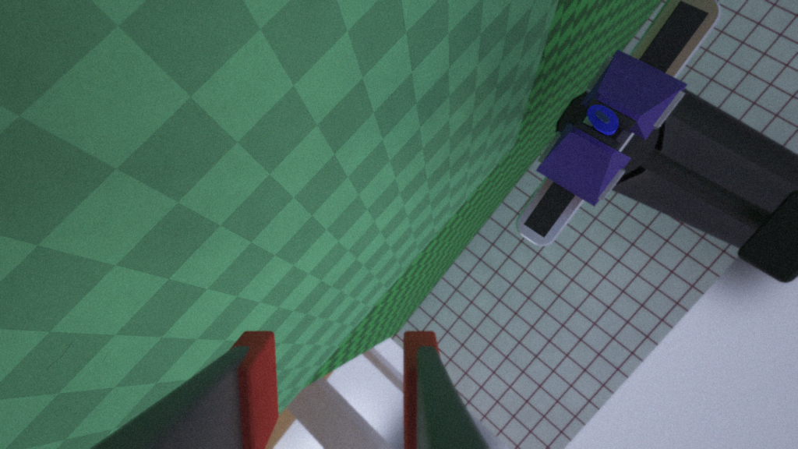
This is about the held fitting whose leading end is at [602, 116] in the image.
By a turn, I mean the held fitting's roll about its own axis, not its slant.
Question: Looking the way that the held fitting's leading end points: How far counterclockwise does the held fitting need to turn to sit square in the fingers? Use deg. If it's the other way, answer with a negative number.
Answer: -8.4
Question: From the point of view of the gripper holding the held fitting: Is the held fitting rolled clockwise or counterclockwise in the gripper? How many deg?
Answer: 8.4° counterclockwise
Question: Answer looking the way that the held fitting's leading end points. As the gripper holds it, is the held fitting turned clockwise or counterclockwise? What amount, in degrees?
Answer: 8.4° counterclockwise
